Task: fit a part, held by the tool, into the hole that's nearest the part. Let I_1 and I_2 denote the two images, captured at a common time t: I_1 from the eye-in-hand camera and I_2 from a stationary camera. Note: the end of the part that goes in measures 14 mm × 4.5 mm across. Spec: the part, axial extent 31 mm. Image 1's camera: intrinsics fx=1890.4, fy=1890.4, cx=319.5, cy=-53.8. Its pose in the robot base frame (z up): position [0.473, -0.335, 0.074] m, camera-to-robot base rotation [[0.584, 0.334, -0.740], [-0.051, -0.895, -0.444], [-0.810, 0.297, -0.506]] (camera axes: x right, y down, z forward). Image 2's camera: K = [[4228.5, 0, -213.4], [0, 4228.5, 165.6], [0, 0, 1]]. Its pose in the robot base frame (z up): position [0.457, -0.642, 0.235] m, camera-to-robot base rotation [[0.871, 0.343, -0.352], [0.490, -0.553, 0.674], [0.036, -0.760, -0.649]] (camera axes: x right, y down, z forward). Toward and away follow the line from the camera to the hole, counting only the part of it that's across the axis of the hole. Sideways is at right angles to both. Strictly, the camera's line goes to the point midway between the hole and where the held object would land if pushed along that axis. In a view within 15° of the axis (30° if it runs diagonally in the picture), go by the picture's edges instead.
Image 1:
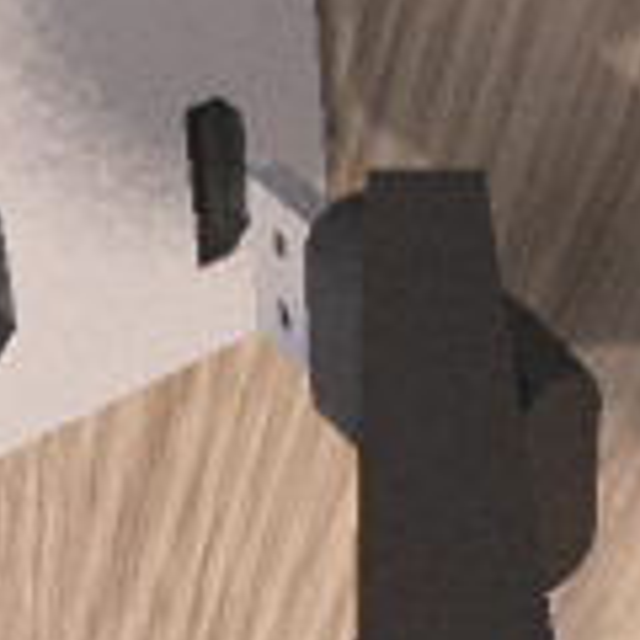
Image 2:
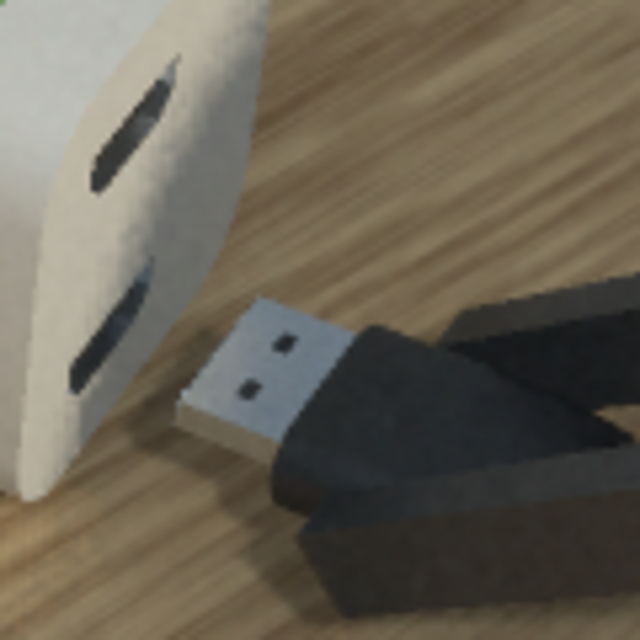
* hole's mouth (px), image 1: (219, 179)
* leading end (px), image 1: (275, 240)
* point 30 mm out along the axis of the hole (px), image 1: (471, 375)
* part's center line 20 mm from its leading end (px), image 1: (444, 388)
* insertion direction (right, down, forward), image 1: [-0.58, -0.33, 0.74]
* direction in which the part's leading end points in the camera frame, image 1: [-0.57, -0.37, 0.74]
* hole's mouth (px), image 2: (110, 333)
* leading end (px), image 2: (214, 368)
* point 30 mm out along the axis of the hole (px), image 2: (467, 475)
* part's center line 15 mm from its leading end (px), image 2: (392, 439)
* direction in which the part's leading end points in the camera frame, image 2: [-0.86, -0.34, 0.39]
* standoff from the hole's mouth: 9 mm
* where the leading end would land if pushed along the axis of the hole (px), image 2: (109, 326)
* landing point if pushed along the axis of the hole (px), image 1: (209, 187)
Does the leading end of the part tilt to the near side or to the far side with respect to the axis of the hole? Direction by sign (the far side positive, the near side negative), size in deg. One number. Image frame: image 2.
2
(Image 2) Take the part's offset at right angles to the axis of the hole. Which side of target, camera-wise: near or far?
Near.
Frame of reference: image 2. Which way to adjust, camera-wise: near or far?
Far.
